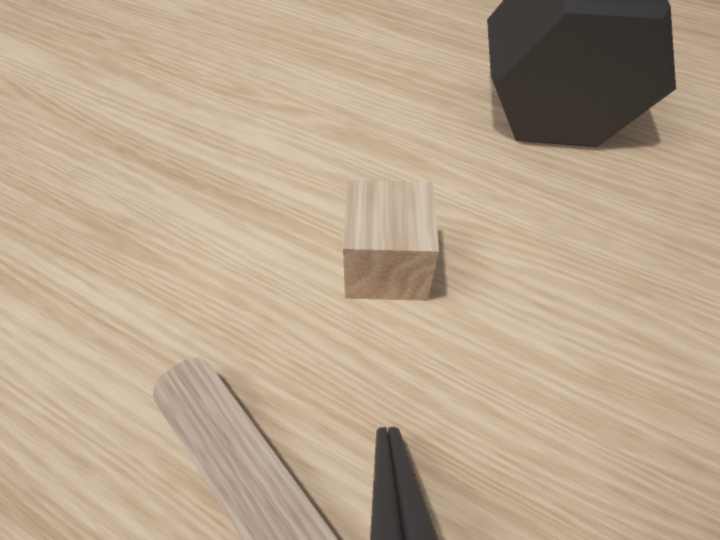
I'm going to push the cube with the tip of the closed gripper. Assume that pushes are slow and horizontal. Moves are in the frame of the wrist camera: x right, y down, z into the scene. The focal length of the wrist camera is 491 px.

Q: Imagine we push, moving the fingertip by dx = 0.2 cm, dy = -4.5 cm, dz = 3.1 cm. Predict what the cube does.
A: It slides along with almost no turn.
